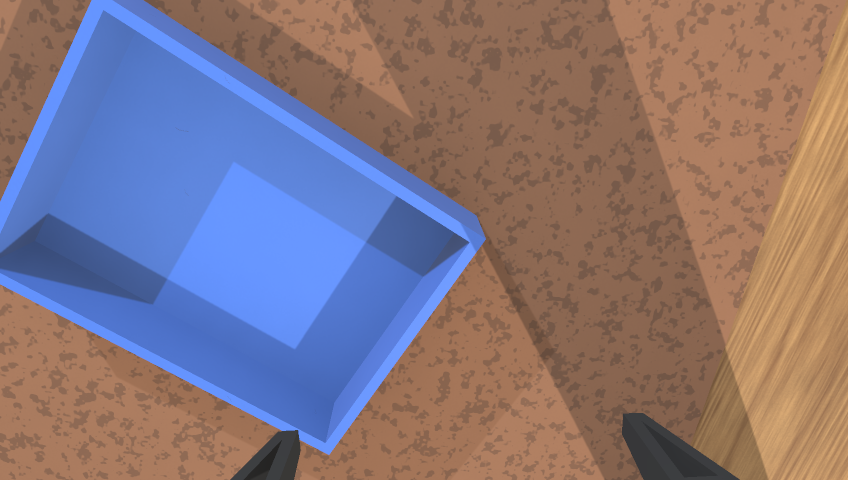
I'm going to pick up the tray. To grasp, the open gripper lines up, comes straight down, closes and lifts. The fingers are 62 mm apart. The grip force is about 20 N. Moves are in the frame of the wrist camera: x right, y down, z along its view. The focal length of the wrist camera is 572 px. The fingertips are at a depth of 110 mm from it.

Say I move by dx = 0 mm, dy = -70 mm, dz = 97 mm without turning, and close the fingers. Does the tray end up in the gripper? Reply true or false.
false

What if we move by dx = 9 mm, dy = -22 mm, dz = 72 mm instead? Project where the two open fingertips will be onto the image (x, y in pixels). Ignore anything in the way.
[375, 289] and [570, 280]

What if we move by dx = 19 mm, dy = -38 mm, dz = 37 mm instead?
[404, 240] and [645, 228]
